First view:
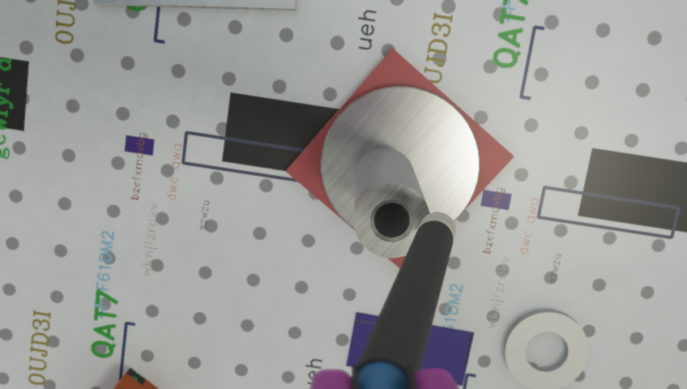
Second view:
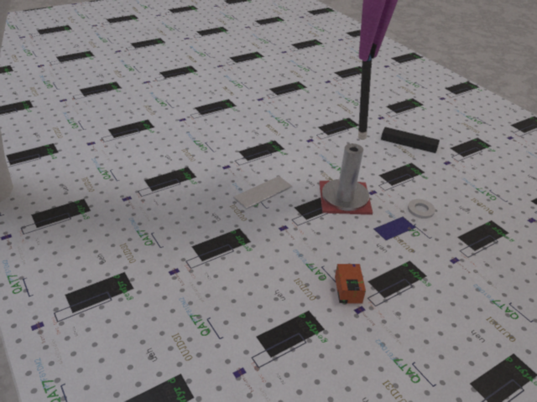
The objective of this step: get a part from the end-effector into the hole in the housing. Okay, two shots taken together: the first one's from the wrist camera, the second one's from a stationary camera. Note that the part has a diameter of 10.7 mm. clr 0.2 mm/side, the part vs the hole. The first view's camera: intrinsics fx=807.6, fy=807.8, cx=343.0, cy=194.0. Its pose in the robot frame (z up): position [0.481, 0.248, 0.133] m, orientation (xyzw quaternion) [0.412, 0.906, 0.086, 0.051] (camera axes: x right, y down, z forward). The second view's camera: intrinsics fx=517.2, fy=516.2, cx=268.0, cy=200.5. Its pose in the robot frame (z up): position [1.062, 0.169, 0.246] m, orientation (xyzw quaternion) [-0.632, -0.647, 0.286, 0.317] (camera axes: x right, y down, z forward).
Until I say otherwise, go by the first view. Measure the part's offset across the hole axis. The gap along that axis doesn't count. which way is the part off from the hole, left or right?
right
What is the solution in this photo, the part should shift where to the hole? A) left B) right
A
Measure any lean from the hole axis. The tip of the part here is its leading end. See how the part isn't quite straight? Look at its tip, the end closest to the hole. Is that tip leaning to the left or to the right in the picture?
Right
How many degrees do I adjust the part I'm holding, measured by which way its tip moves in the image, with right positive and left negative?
-10°
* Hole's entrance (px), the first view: x=391, y=221
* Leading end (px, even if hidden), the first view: x=437, y=228
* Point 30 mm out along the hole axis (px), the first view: x=395, y=246
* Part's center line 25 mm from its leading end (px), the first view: x=430, y=250
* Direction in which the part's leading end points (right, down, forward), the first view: [0.20, -0.19, 0.96]
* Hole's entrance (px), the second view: x=354, y=148
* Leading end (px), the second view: x=362, y=137
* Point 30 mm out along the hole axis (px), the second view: x=357, y=128
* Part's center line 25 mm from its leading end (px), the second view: x=363, y=121
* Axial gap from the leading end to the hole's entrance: 0.011 m
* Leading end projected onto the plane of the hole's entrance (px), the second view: x=360, y=145
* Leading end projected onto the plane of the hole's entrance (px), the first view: x=434, y=220
